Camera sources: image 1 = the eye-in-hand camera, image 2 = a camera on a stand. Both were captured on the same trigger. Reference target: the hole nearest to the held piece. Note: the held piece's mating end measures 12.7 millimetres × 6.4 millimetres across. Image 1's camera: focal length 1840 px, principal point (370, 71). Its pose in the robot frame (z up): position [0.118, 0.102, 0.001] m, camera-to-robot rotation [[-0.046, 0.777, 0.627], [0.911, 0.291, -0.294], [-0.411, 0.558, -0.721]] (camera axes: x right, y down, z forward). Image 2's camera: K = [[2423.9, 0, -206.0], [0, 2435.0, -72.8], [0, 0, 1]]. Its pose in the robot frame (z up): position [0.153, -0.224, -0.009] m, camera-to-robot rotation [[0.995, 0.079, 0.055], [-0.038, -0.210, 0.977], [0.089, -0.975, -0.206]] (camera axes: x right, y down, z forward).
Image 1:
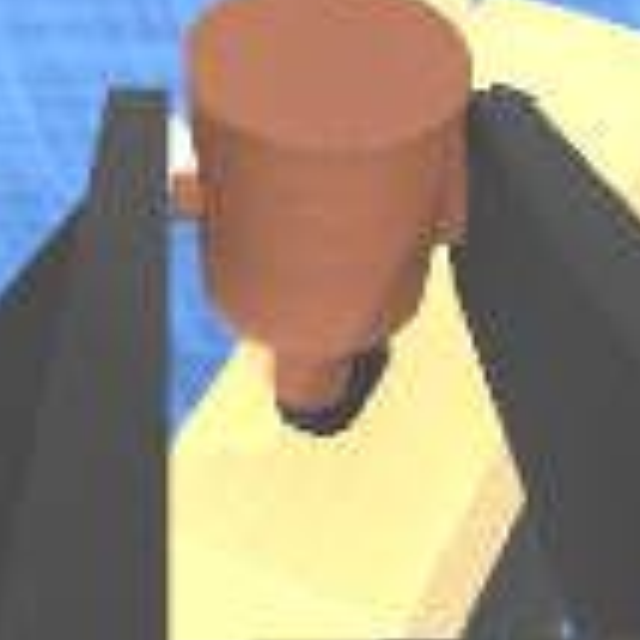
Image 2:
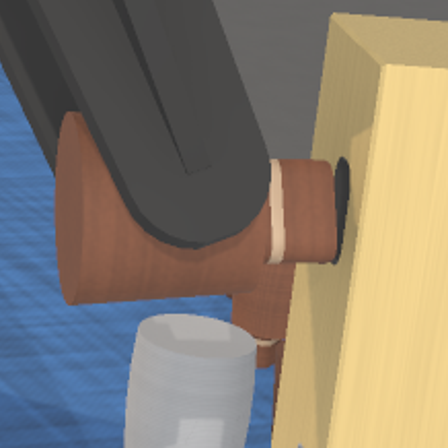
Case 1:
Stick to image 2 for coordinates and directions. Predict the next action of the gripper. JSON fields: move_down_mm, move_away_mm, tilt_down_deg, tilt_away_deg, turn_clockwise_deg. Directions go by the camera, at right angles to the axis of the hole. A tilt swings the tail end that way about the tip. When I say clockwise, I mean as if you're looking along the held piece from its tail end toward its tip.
{"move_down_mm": -0.2, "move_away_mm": 2.5, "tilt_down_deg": -3, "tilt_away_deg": -1, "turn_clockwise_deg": 29}

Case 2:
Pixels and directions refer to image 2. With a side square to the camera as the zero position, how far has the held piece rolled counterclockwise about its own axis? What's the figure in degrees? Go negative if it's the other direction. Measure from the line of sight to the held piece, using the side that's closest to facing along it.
10
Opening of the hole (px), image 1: (335, 377)
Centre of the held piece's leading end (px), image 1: (308, 358)
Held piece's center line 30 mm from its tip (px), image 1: (327, 79)
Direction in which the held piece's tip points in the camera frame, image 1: [-0.07, 0.81, 0.58]
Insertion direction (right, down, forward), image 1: [-0.05, 0.78, 0.63]
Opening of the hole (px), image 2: (338, 210)
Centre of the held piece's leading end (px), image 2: (328, 211)
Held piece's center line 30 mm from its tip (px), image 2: (86, 208)
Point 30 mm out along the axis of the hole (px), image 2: (99, 193)
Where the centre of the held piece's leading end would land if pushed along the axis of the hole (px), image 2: (343, 212)
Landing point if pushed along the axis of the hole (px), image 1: (307, 372)
